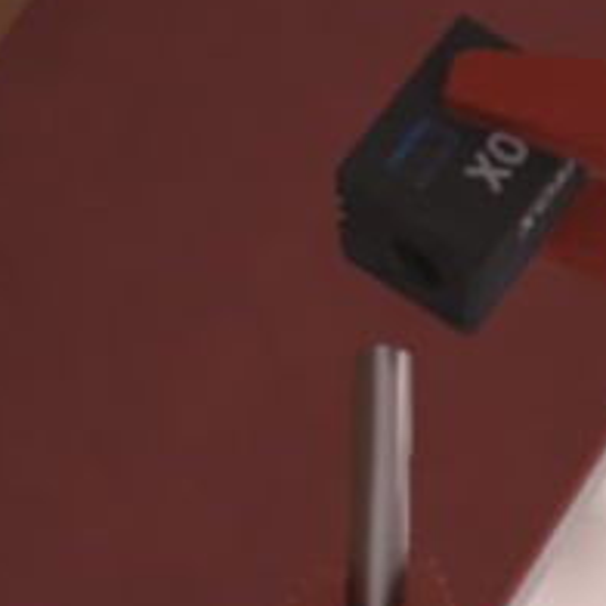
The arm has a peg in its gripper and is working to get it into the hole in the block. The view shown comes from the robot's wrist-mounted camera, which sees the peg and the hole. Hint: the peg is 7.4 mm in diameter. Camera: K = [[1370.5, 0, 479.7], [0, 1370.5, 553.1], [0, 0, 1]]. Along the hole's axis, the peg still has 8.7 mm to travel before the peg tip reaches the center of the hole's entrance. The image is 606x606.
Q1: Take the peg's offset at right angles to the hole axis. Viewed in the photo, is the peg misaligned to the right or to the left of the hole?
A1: Right
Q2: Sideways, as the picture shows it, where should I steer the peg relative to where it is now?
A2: Further left
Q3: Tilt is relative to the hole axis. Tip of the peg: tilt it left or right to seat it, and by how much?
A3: Right by 32°
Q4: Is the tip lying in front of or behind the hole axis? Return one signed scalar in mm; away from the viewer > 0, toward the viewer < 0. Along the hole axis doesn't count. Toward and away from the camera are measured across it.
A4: 9.1
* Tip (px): [381, 355]
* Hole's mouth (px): [411, 264]
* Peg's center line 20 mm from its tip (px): [378, 502]
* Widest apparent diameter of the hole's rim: 62 px
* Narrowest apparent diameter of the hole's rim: 24 px
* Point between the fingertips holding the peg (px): [378, 583]
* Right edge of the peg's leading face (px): [405, 359]
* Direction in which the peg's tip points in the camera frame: [0.00, -0.96, 0.27]
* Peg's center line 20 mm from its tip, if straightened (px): [290, 475]
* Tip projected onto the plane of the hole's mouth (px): [420, 305]
